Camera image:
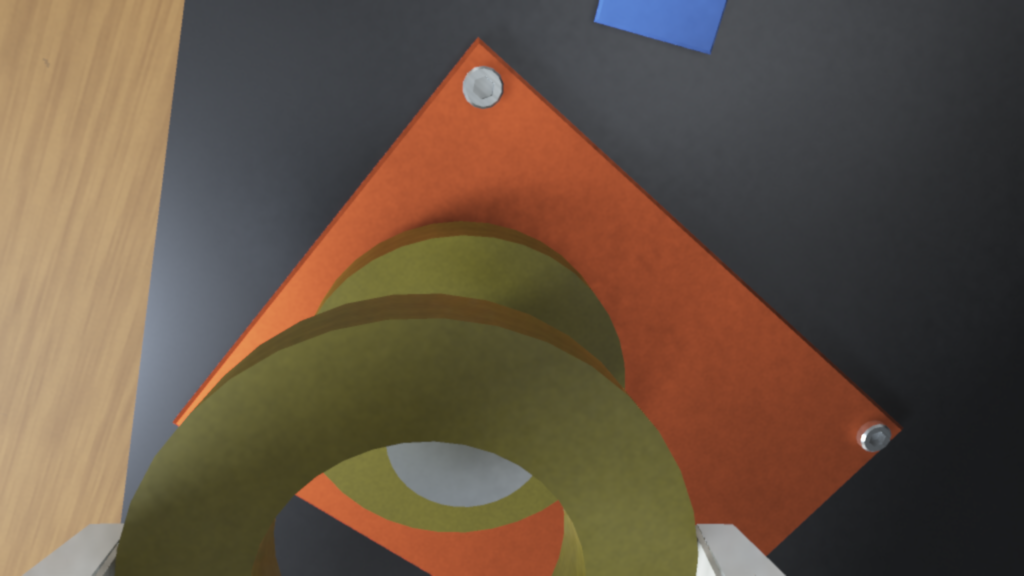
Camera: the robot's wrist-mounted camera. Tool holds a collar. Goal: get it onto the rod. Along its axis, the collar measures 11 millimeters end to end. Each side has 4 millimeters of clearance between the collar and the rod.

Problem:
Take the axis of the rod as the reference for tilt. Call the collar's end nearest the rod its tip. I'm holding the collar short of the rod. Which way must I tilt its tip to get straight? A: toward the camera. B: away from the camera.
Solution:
A
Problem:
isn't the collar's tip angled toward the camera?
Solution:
no
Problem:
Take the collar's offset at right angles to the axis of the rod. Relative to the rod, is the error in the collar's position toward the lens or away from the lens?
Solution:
Toward the lens
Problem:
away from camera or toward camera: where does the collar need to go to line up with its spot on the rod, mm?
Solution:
away from camera, 2.8 mm
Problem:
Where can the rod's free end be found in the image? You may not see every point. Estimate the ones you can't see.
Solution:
(468, 438)
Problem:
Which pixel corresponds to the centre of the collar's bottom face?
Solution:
(423, 534)
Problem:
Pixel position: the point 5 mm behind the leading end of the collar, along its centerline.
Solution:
(423, 561)
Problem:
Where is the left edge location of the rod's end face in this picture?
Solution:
(386, 443)
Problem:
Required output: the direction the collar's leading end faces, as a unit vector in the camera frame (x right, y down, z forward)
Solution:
[-0.13, -0.21, 0.97]
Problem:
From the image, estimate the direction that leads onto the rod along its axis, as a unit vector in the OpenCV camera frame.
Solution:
[-0.11, -0.32, 0.94]
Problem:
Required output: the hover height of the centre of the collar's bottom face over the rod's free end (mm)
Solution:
24.5
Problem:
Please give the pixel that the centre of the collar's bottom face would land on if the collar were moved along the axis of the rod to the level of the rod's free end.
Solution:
(426, 424)
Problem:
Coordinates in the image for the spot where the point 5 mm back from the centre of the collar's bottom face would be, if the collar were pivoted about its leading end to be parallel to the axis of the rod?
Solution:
(422, 565)
